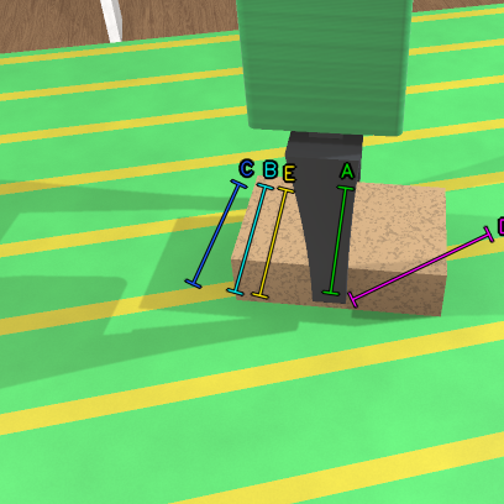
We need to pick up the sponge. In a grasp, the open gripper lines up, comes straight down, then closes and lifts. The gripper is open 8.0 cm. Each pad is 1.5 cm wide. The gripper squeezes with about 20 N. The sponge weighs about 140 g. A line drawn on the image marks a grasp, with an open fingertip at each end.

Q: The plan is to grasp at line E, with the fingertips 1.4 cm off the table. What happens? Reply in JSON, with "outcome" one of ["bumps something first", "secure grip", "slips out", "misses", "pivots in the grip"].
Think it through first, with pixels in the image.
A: Open fingertips: (259, 295) and (286, 189)
Way in: clear.
The fingers overlap it by 1.4 cm from their tips.
Width at the pads: 6.4 cm
Once gripped, the pads press on it head-on.
Weight: about 140 g
Center of mass: (344, 242), 3.6 cm horizontally from the middle of where it's gripped
The pads can hold that.
Answer: {"outcome": "secure grip"}
